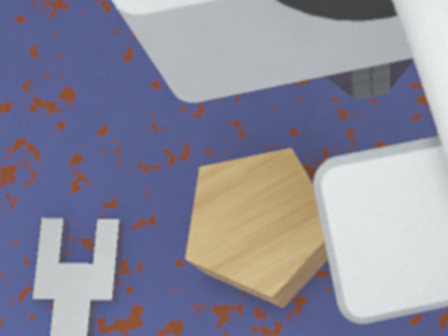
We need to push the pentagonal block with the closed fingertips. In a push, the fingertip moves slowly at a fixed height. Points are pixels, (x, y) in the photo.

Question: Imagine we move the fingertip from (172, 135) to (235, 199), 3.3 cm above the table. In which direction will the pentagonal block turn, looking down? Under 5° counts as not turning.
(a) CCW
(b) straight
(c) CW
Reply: b
